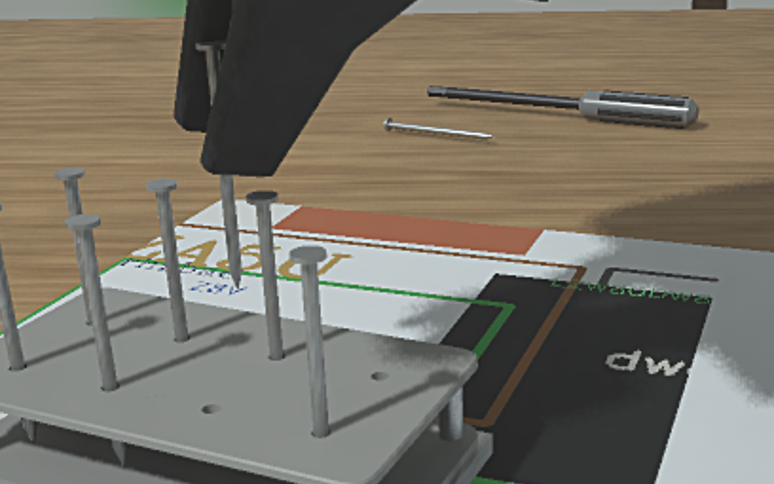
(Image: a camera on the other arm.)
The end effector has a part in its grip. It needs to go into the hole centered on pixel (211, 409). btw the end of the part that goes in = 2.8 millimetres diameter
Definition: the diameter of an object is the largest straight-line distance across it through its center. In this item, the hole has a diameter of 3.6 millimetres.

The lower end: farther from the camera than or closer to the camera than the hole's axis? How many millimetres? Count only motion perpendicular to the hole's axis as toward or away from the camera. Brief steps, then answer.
Lower end at (237, 289), hole at (211, 409)
Gap along the axis ≈ 7.8 mm
Pushed straight in, it lands at (241, 322)
Its miss has a component of 82.3 px farther from the camera
Scale that way ≈ 2.16 px/mm
Offset = 82.3 / 2.16 = 38.1 mm
Answer: farther, 38.1 mm
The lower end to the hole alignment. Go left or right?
left
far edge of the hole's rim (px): (210, 404)
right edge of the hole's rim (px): (221, 407)
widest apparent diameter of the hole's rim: 20 px
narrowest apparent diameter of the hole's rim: 9 px
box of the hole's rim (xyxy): [201, 404, 221, 413]
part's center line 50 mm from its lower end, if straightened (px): (212, 53)
